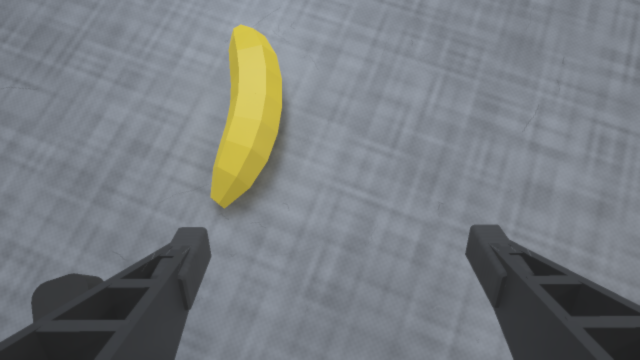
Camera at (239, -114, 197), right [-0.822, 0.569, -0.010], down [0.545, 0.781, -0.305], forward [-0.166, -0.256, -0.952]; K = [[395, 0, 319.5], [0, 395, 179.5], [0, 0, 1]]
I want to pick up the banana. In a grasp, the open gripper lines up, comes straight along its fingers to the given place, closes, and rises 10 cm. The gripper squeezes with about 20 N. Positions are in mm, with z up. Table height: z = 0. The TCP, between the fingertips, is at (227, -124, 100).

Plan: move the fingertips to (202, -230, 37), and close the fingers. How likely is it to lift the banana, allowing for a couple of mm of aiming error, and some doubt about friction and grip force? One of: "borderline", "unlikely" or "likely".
unlikely

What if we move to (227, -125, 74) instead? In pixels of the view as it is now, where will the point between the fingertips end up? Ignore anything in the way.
(334, 252)
